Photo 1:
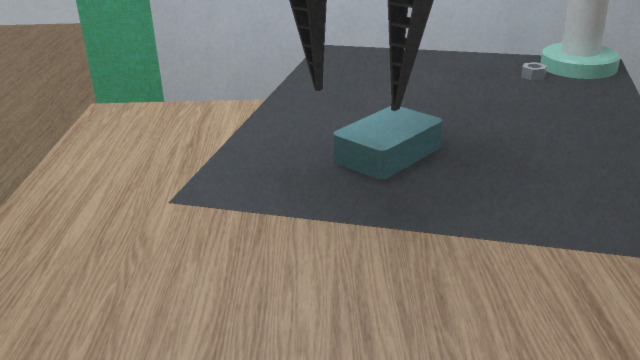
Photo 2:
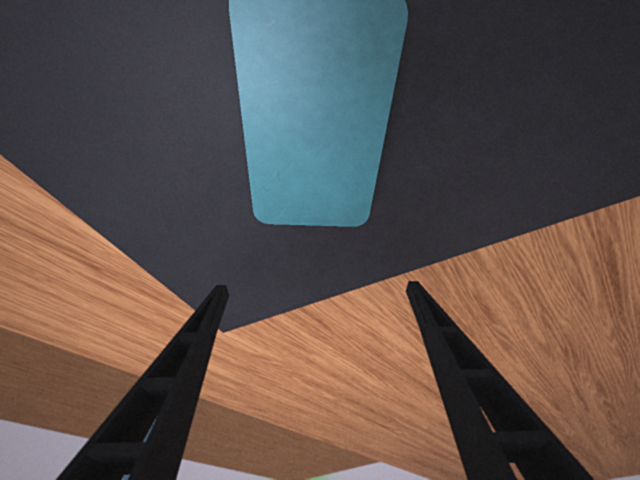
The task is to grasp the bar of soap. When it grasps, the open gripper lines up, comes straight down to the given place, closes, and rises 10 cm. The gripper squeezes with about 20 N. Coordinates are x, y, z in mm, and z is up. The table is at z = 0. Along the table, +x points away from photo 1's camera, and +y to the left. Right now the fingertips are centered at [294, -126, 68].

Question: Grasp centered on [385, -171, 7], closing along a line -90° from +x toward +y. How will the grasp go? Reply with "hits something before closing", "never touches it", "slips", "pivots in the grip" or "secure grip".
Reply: slips
